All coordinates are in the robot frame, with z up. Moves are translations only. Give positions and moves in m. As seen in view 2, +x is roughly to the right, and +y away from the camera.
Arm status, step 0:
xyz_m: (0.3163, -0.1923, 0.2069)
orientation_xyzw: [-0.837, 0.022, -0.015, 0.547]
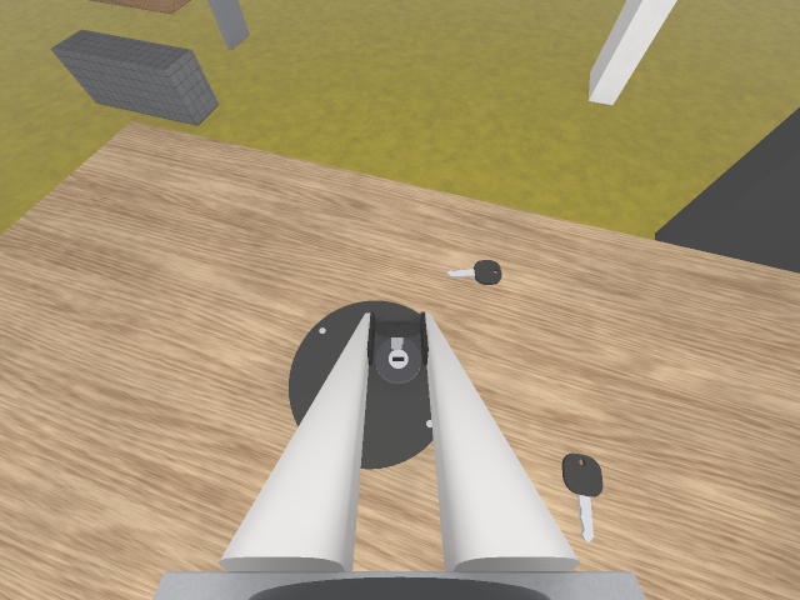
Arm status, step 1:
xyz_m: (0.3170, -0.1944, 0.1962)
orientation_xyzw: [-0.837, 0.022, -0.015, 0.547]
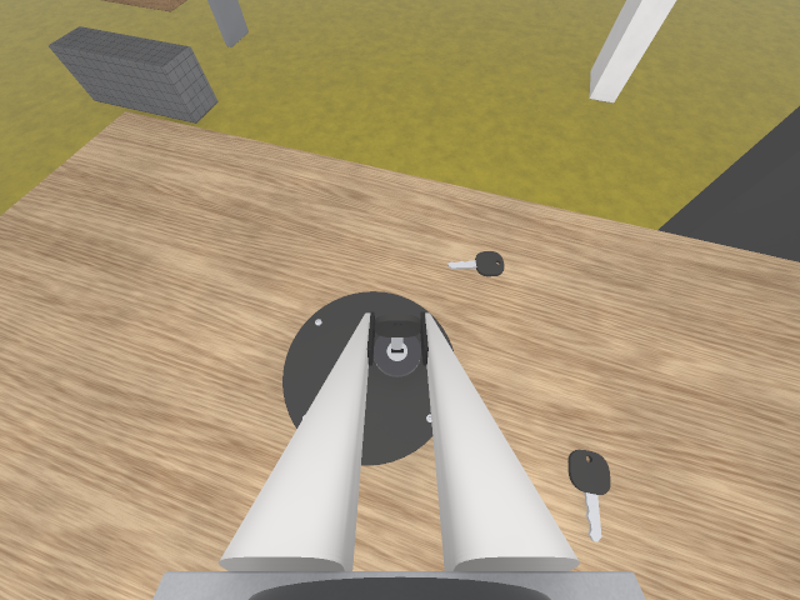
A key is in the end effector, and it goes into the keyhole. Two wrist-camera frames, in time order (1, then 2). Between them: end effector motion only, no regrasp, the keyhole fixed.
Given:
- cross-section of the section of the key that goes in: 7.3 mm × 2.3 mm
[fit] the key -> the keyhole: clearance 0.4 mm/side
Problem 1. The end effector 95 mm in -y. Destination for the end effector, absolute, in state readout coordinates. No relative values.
(0.3170, -0.2894, 0.1962)
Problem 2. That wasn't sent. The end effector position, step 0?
(0.3163, -0.1923, 0.2069)
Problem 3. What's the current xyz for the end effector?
(0.3170, -0.1944, 0.1962)
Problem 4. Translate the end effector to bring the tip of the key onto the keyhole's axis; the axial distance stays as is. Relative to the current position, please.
(-0.0001, 0.0000, 0.0000)
